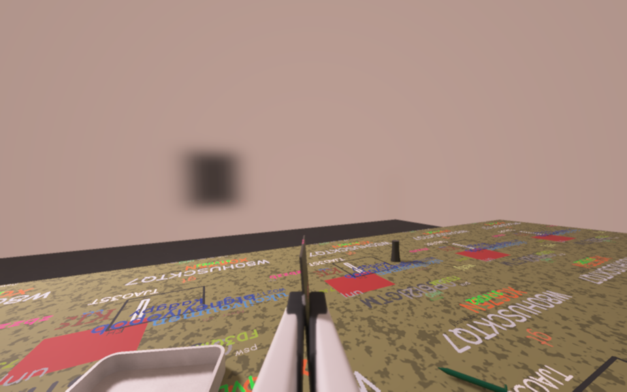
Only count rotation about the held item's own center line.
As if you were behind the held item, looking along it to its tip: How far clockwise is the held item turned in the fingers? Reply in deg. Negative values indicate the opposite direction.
-5
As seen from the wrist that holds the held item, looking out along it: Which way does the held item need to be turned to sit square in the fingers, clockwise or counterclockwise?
clockwise
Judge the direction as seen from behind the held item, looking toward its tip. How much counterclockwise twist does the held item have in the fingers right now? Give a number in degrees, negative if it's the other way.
5
